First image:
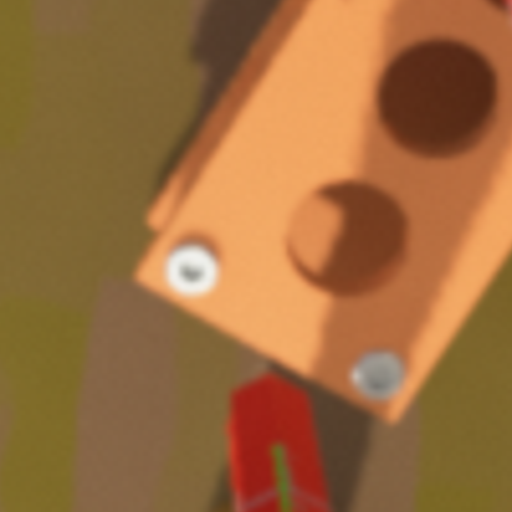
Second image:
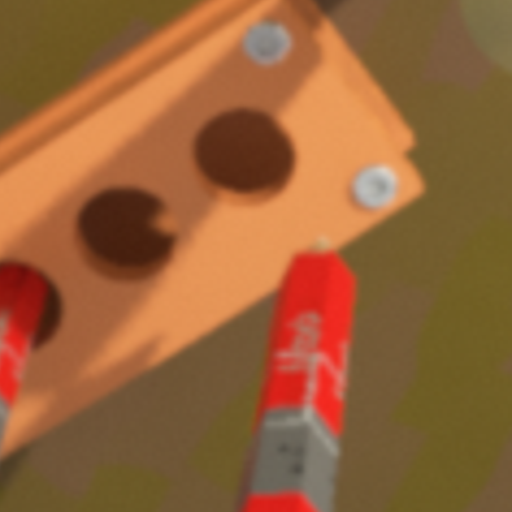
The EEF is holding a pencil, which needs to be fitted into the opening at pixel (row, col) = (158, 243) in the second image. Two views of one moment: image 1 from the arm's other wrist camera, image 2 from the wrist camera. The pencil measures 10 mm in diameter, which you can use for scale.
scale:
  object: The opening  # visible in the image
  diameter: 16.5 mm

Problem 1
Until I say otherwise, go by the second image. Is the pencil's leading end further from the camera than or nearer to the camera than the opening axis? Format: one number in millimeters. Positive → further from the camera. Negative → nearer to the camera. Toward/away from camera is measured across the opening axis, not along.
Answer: 0.4

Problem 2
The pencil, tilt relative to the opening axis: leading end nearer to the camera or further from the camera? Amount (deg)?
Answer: 0°

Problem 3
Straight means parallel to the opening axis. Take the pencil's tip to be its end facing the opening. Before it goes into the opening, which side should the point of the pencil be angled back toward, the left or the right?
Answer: It should be angled back toward the left.

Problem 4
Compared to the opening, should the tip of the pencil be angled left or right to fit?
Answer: Left.
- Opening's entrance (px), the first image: (347, 239)
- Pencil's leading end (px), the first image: (261, 368)
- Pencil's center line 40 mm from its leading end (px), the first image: (279, 494)
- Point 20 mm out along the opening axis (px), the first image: (350, 287)
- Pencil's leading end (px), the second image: (322, 241)
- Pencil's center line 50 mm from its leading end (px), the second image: (301, 386)
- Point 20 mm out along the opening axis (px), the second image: (241, 199)
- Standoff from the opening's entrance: 37.8 mm
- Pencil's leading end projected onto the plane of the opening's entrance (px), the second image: (317, 160)
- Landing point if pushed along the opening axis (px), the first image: (266, 268)
